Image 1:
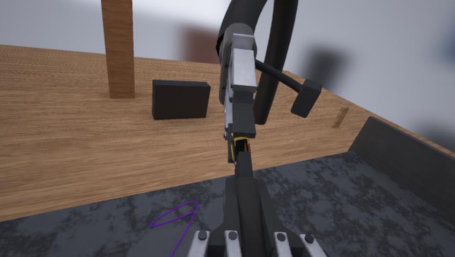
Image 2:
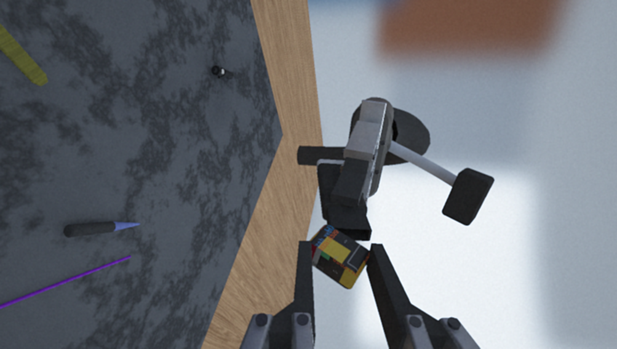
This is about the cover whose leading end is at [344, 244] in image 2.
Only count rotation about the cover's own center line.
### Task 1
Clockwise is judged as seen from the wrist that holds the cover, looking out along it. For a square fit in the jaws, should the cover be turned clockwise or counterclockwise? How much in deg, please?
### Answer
counterclockwise, 10°
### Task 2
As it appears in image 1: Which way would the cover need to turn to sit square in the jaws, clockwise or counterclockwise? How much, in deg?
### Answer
clockwise, 10°
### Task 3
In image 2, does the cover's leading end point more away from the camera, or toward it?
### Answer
away
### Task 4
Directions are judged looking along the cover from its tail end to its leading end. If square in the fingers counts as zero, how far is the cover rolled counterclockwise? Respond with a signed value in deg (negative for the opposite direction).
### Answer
-10
